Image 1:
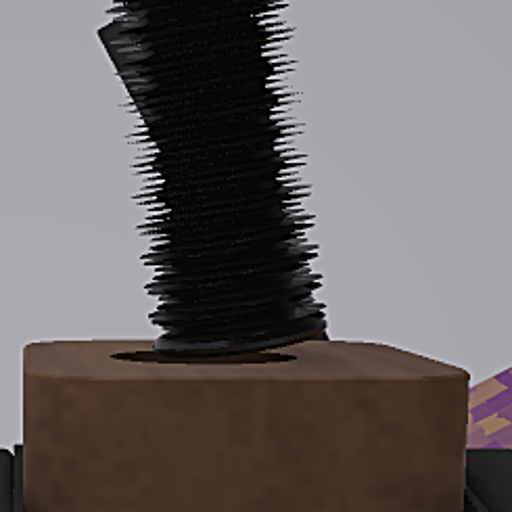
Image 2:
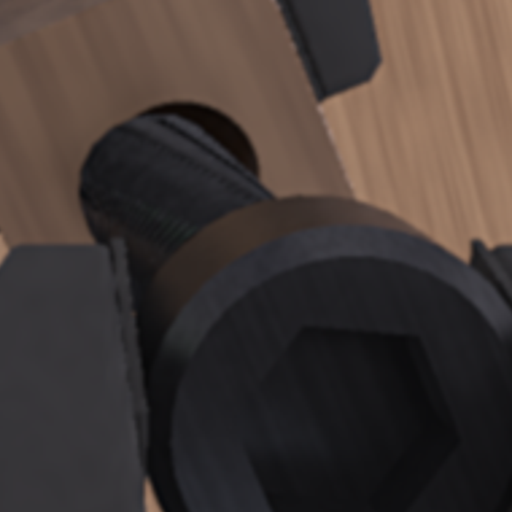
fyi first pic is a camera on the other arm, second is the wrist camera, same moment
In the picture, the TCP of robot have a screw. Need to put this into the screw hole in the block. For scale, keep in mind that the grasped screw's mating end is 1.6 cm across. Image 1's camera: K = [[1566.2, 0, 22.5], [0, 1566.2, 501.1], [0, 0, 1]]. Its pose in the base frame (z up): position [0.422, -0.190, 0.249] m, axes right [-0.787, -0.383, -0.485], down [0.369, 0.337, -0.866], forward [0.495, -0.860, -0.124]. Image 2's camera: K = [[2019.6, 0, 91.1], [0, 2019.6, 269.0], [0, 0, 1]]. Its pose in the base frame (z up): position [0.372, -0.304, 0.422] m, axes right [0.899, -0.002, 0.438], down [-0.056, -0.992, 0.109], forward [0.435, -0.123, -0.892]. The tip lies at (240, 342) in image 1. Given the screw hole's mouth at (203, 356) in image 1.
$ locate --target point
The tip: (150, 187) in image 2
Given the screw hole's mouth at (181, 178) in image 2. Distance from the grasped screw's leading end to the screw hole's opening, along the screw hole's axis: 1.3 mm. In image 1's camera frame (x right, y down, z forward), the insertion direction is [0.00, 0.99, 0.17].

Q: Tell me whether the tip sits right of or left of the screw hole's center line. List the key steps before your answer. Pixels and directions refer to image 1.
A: Tip at (240, 342), screw hole at (203, 356)
Gap along the axis ≈ 1.3 mm
Pushed straight in, it lands at (239, 357)
Its miss has a component of 36.9 px right
Scale that way ≈ 11.29 px/mm
Offset = 36.9 / 11.29 = 3.3 mm
Answer: right
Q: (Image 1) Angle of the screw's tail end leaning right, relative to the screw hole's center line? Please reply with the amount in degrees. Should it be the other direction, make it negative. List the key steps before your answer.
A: Tip at (240, 342)
20 mm back along its center line: (211, 113)
If it were straight, that would be at (245, 111)
The difference has a component of 33.9 px left
At about 11.66 px/mm, that's 33.9 / 11.66 = 2.9 mm
Its tail end leans asin(2.9 / 20) = 8° that way, so its tip points right
Answer: -8
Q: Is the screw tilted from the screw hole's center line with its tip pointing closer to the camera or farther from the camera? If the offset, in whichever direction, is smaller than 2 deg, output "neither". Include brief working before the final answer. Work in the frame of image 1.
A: If it were straight, the screw would be seen about 86° from end-on
It's seen about 82° from end-on
Its tail end leans 86 - 82 = 4° closer to the camera, so its tip points farther from the camera
Answer: farther
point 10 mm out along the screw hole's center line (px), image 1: (205, 243)
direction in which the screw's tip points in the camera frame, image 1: [0.15, 0.96, 0.22]
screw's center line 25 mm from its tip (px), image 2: (185, 230)
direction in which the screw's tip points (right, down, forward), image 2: [-0.10, -0.20, 0.97]
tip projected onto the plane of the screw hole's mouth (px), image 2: (150, 184)
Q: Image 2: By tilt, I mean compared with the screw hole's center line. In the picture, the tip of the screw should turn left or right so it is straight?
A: right
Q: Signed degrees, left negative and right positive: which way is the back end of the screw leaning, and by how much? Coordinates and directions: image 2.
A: +7°
